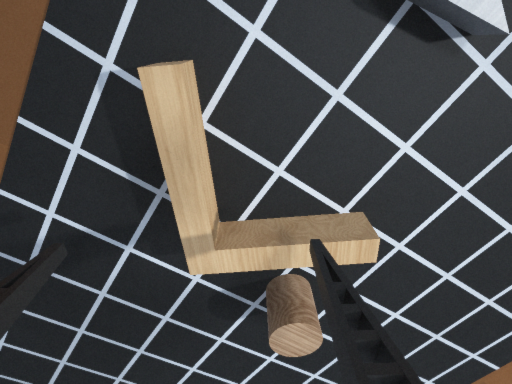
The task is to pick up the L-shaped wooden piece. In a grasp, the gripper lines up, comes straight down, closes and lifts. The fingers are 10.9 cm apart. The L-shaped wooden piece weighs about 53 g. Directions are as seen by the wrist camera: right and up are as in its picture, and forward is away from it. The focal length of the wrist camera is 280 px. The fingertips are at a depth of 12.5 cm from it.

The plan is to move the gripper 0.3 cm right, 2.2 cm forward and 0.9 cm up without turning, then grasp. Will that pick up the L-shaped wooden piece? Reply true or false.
true
